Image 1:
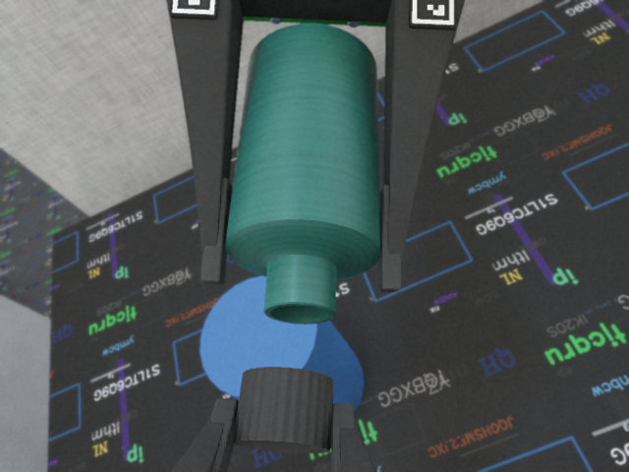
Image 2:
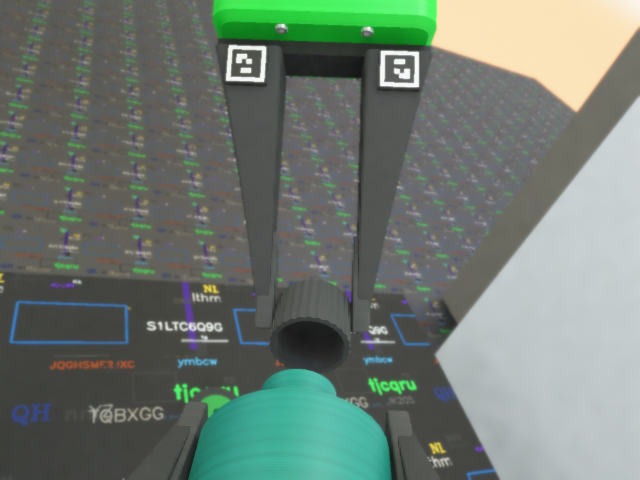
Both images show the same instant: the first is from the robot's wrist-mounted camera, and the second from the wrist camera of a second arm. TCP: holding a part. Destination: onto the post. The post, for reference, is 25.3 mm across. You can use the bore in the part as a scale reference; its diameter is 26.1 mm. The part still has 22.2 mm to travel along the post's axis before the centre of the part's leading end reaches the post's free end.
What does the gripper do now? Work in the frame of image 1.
Swing the part's tail end 3° further from the camera, pivoting on its leading end. Shift the part 2.6 mm to the right and 0.9 mm further from the camera. Then guide it straight on.
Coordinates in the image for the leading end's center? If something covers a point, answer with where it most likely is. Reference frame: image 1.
[288, 378]
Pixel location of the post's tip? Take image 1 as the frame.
[299, 314]
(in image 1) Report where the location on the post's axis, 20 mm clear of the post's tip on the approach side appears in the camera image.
[296, 372]
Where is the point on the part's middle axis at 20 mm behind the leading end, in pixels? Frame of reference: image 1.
[282, 443]
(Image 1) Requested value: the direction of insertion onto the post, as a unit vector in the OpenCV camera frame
[0.04, -0.90, 0.43]
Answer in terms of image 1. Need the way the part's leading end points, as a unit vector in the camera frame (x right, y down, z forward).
[0.07, -0.88, 0.47]
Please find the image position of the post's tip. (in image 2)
[298, 394]
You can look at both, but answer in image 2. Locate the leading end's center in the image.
[309, 346]
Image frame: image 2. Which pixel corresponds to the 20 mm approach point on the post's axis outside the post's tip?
[302, 352]
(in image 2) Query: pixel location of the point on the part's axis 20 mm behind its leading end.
[313, 310]
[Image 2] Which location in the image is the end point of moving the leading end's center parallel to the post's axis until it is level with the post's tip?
[306, 393]
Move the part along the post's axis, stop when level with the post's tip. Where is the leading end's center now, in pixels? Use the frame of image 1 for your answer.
[292, 313]
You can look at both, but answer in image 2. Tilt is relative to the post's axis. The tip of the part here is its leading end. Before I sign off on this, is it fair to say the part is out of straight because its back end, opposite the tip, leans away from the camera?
No
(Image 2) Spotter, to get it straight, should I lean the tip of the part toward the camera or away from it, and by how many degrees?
Toward the camera, 3°
